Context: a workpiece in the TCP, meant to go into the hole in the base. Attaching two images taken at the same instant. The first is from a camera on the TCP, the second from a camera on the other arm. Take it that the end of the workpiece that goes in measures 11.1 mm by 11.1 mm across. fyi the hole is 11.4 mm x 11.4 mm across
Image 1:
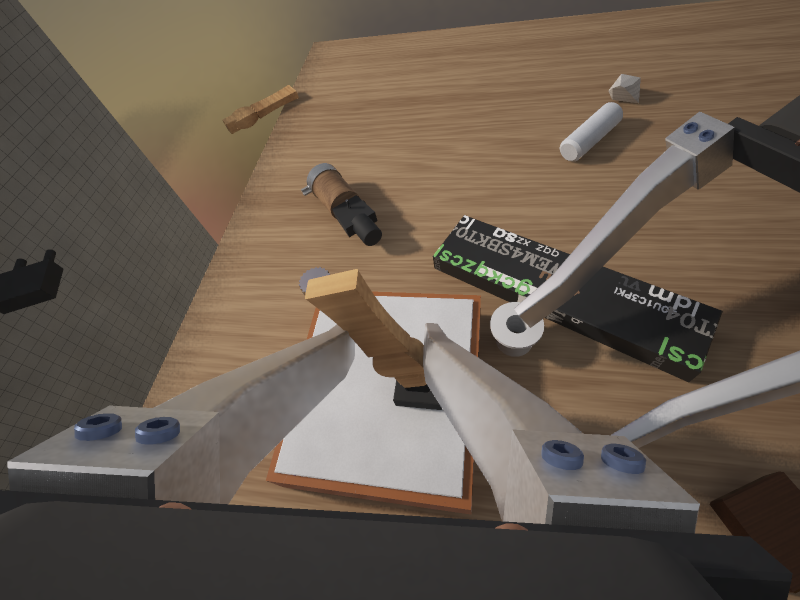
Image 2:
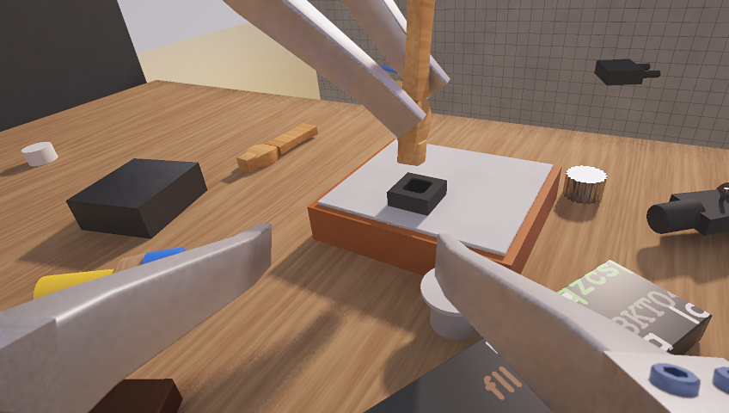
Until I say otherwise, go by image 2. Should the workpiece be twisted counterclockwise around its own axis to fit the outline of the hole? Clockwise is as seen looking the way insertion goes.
no
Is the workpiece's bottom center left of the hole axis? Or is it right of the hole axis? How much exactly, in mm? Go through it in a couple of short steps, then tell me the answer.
Bottom at (411, 162), hole at (417, 185)
Gap along the axis ≈ 12.2 mm
Pushed straight in, it lands at (412, 184)
Its miss has a component of 4.8 px left
Scale that way ≈ 2.06 px/mm
Offset = 4.8 / 2.06 = 2.3 mm
=> left, 2.3 mm
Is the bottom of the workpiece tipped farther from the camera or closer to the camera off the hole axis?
closer
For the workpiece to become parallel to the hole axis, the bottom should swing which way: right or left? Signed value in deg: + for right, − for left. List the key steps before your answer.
Bottom at (411, 162)
50 mm back along its center line: (418, 49)
If it were straight, that would be at (407, 53)
The difference has a component of 11.0 px right
At about 2.39 px/mm, that's 11.0 / 2.39 = 4.6 mm
Its rear end leans asin(4.6 / 50) = 5° that way, so its bottom points left
=> 5
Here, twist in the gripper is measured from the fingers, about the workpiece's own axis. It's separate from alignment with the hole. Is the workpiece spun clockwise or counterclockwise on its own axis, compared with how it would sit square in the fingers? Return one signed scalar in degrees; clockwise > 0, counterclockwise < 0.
-1
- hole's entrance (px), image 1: (419, 379)
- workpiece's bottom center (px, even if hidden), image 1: (415, 375)
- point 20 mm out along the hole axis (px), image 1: (413, 362)
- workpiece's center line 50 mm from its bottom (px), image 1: (364, 320)
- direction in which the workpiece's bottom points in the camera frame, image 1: [0.37, 0.51, 0.77]
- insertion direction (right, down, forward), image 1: [0.15, 0.53, 0.83]
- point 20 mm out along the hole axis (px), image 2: (415, 147)
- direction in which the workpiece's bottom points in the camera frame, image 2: [-0.02, 0.93, 0.36]
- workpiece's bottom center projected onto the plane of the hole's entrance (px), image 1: (418, 384)
